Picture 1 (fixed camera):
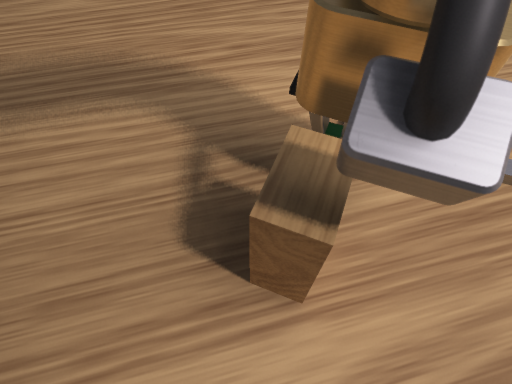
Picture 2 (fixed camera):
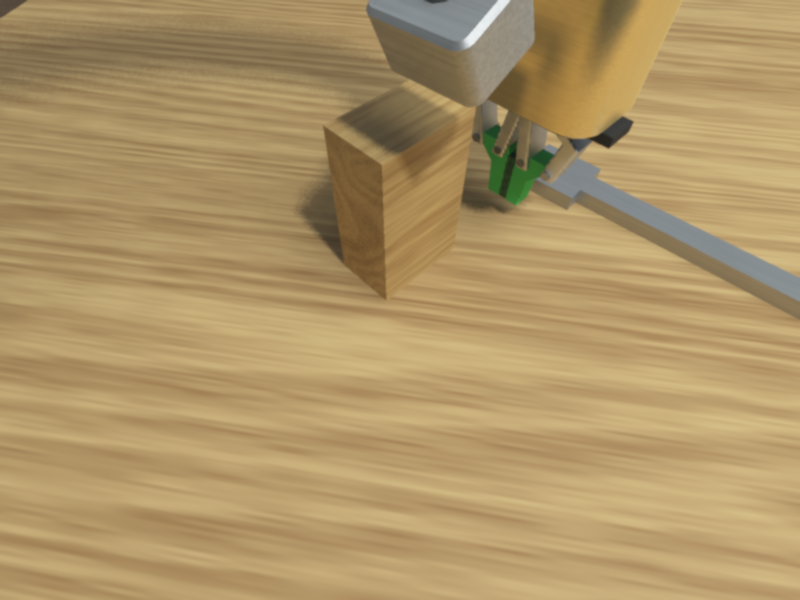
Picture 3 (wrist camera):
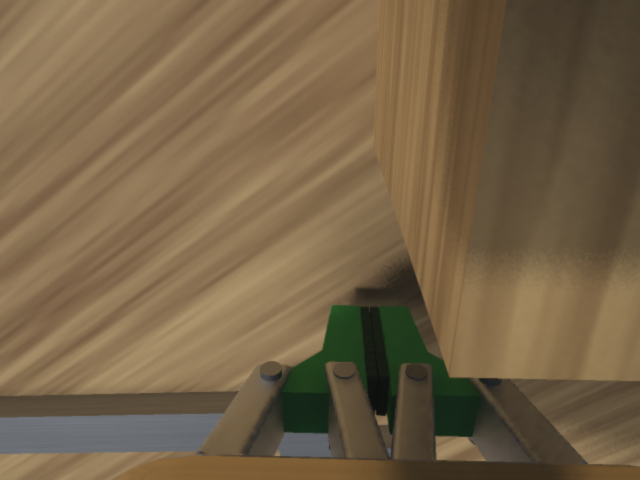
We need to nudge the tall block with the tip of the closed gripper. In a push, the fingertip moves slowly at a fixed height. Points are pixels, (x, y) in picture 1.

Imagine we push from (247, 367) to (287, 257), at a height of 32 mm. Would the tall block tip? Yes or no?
No
